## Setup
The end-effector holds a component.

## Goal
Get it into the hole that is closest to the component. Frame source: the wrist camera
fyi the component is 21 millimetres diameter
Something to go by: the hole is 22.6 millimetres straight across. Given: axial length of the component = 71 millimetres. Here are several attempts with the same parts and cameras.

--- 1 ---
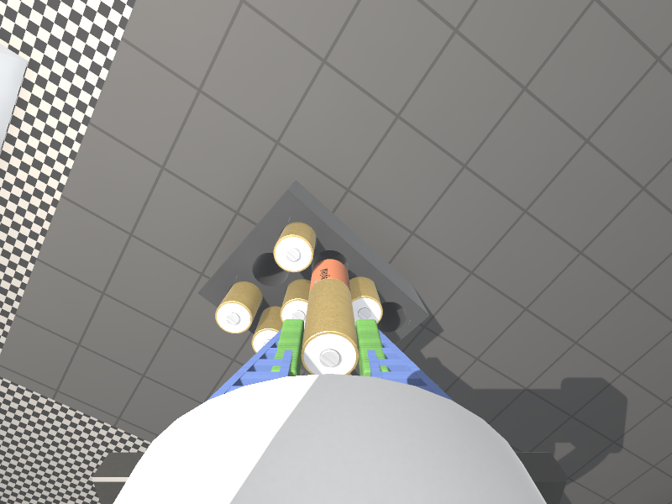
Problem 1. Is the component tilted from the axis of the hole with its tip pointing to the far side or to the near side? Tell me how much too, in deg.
0.0°
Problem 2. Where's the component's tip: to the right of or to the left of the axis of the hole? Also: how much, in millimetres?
0.0 mm
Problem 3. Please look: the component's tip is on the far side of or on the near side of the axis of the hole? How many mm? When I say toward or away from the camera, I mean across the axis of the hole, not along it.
0.0 mm
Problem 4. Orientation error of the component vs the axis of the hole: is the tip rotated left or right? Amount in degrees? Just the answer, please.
0.0°
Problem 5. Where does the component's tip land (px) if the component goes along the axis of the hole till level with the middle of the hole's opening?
(329, 267)

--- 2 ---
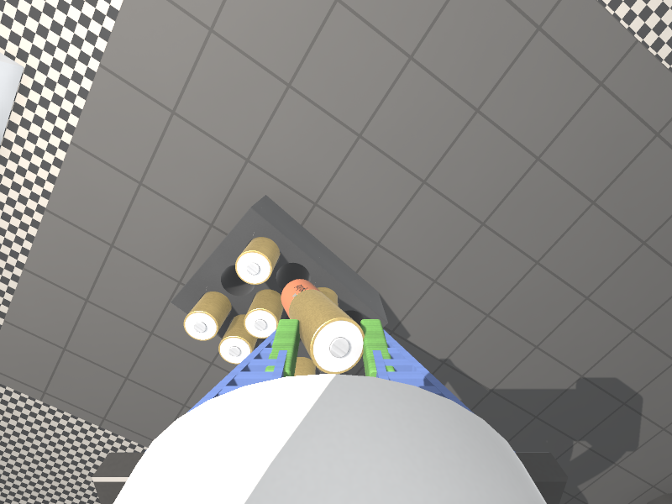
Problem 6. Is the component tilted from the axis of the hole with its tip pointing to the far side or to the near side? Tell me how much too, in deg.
16.8° to the far side
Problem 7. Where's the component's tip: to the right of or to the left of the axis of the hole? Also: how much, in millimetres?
6.1 mm right
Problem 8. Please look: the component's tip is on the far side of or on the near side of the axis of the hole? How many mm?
2.3 mm to the near side
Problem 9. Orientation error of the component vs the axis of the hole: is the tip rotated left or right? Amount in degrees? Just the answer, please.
13.8° left
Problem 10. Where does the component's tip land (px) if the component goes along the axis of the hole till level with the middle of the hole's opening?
(303, 277)

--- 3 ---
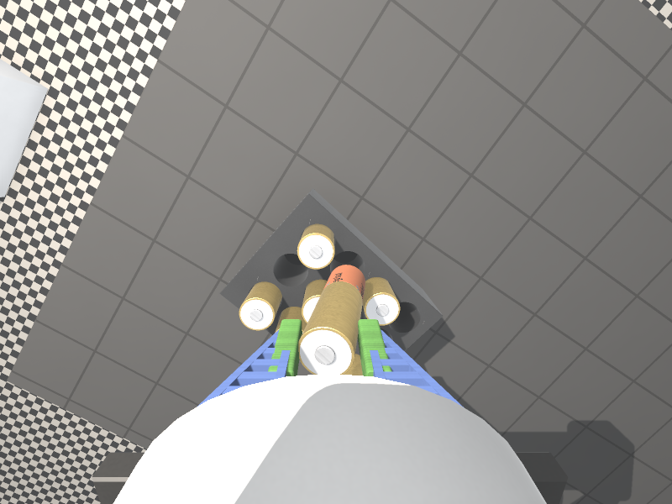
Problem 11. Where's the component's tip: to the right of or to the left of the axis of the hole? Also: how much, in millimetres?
1.5 mm left
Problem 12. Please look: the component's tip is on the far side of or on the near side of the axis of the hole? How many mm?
1.0 mm to the far side
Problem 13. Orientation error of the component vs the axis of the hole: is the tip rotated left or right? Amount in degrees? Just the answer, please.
9.6° right
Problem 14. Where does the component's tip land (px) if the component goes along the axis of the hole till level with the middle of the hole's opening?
(345, 269)

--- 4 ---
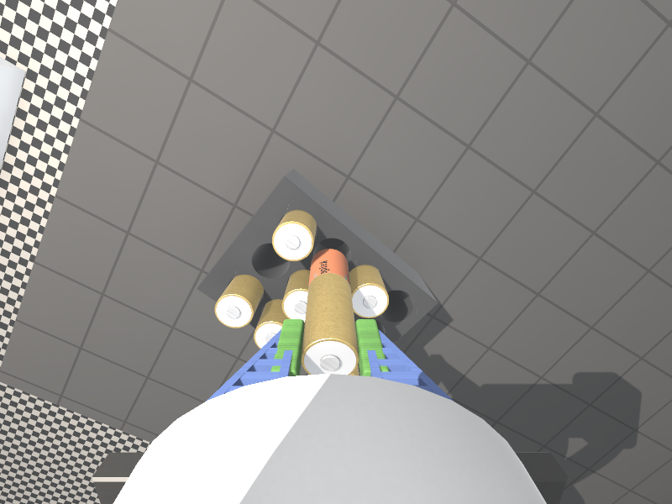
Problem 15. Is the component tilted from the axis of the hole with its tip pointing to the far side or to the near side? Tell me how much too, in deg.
7.4° to the near side
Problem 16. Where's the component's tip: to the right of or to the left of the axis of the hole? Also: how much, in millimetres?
1.7 mm left
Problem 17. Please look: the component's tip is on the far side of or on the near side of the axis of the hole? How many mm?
2.2 mm to the far side
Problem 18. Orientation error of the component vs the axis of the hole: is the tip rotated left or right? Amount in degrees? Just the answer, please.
0.3° left
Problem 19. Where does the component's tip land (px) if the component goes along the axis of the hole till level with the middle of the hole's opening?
(329, 259)

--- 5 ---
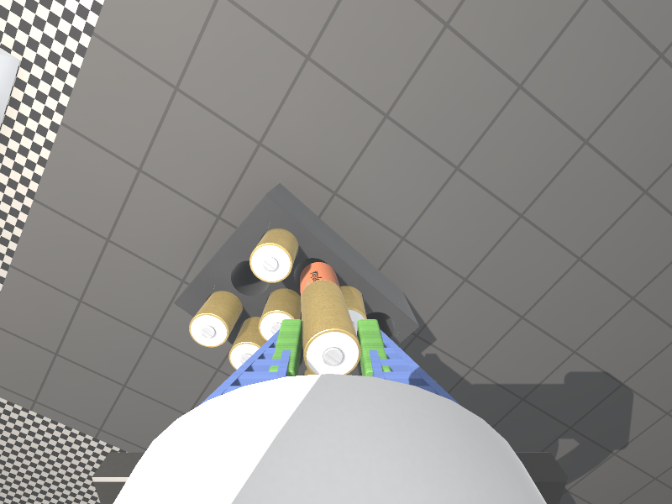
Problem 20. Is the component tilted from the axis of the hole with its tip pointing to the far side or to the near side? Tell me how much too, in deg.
2.7° to the far side
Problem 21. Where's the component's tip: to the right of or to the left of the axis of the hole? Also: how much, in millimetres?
3.0 mm right
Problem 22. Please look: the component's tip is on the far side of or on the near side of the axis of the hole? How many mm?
0.9 mm to the far side
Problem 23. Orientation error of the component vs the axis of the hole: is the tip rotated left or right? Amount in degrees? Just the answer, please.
6.2° left
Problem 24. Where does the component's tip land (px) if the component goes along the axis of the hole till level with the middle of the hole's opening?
(318, 278)

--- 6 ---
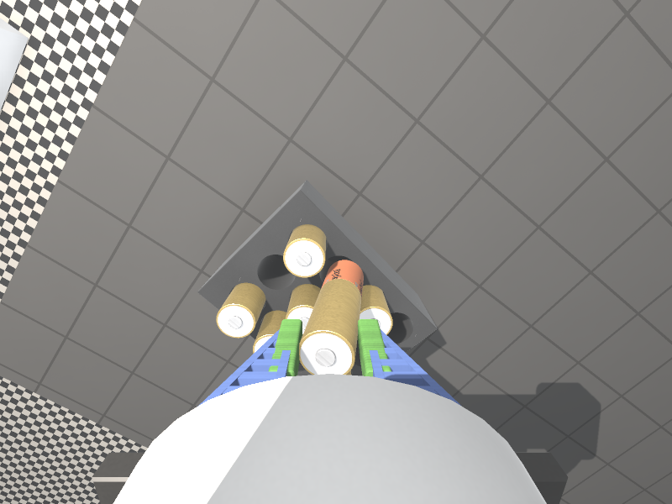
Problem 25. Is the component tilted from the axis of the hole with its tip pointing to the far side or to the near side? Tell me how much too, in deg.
1.2° to the far side
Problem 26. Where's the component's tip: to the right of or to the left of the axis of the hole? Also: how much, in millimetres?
3.7 mm right
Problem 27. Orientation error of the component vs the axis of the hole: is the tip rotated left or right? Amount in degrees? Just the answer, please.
8.4° right
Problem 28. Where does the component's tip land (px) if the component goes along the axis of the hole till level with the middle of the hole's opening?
(345, 273)
